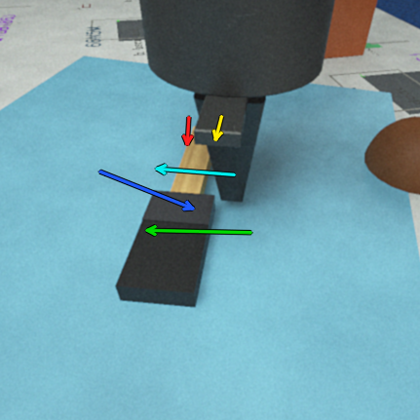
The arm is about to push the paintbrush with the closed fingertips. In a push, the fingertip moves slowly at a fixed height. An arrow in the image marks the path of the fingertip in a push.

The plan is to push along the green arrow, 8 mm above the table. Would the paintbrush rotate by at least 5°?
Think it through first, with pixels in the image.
The push goes from [250, 232] to [147, 230].
In the image, it goes mostly left.
The center of mass is at [183, 204].
The push's line passes below the center of mass.
Pushing left, below the center of mass, turns it clockwise.
Answer: Yes.
